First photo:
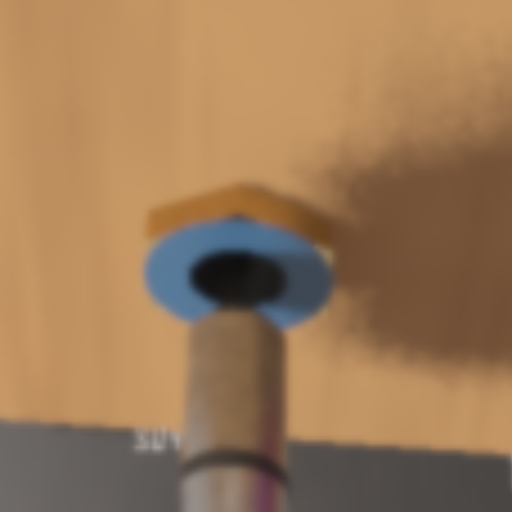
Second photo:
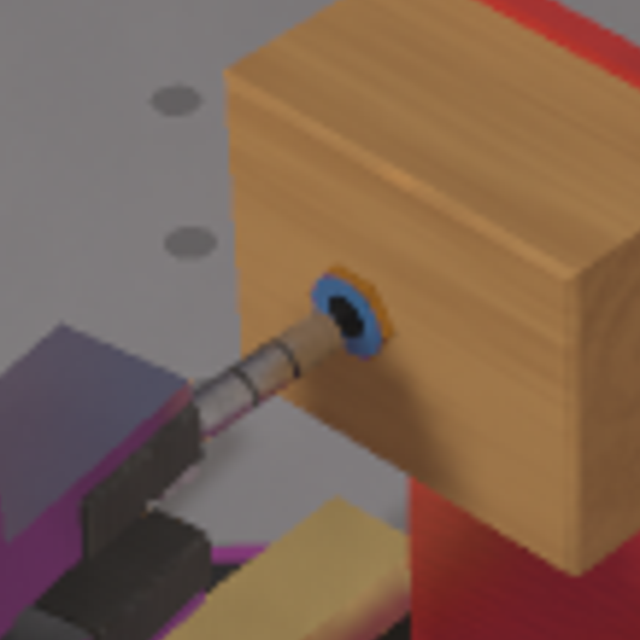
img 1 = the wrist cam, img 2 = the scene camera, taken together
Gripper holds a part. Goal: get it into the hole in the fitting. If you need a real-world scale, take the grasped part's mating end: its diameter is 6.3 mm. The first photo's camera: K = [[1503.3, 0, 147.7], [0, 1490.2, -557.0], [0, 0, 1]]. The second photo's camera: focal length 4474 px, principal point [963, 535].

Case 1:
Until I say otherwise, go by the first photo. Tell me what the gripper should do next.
It's lined up and straight, so push it straight in.
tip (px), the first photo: [237, 324]
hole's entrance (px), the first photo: [238, 278]
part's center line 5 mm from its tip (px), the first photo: [235, 406]
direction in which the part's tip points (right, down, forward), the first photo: [0.07, -0.49, 0.87]
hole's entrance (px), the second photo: [346, 316]
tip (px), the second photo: [330, 328]
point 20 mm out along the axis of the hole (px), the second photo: [238, 388]
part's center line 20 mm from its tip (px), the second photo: [222, 401]
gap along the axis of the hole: 3 mm
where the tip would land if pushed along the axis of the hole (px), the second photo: [347, 317]
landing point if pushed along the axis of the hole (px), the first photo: [238, 277]
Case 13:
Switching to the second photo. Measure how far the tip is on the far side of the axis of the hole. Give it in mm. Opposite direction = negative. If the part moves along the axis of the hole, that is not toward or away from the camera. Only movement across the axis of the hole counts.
0
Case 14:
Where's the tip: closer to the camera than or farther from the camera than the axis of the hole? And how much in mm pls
0 mm
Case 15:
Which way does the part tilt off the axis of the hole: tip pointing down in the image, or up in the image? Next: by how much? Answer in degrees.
0°
